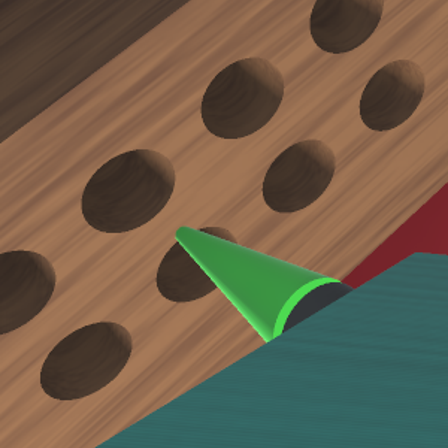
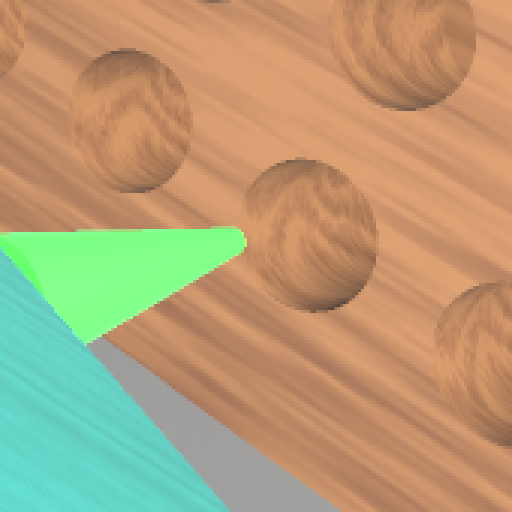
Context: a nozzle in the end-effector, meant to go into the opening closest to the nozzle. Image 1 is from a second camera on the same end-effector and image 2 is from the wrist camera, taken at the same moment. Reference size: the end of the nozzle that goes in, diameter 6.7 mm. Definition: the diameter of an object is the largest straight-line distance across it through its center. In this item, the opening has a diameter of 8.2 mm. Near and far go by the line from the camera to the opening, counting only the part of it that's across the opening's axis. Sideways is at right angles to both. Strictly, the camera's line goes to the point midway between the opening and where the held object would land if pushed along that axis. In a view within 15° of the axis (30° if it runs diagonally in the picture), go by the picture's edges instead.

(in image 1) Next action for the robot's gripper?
Swing the nozzle's back end 7.1 degrees left and 7.2 degrees to the far side, pivoting on its tip. Shift the nozzle 0.7 mm left. Then slide it straight in.
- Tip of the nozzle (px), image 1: [182, 233]
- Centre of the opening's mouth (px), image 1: [129, 191]
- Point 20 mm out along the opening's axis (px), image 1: [250, 319]
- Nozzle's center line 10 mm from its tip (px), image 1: [249, 278]
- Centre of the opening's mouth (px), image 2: [306, 235]
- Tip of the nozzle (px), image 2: [234, 240]
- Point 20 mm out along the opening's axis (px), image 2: [128, 289]
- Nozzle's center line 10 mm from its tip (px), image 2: [110, 276]
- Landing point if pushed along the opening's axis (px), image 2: [297, 222]
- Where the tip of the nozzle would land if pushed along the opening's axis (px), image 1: [138, 187]
